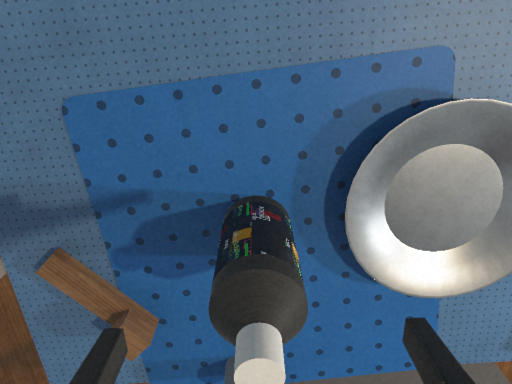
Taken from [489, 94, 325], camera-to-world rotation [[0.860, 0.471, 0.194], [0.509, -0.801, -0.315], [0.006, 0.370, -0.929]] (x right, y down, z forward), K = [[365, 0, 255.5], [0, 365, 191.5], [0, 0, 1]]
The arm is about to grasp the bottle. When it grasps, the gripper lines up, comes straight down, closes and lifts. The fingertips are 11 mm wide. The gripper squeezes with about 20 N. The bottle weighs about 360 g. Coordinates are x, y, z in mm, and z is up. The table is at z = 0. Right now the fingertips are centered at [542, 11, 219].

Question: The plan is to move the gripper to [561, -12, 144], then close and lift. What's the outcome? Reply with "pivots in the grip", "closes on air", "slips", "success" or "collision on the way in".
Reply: closes on air

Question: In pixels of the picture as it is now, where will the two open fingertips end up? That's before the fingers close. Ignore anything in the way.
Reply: [180, 282] and [354, 276]

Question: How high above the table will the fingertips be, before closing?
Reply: 144 mm

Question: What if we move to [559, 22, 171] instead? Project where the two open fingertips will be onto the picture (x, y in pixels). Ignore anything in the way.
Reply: [198, 264] and [407, 256]
